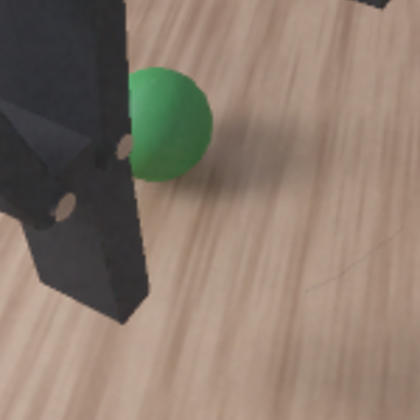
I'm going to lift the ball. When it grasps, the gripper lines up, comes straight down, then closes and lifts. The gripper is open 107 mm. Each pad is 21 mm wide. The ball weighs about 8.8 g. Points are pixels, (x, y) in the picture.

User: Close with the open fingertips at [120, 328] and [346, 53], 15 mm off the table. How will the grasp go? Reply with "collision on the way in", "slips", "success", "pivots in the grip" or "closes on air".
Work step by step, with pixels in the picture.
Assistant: Way in: clear.
Between the pads: nothing. They close 5 mm to the side of it.
Answer: closes on air
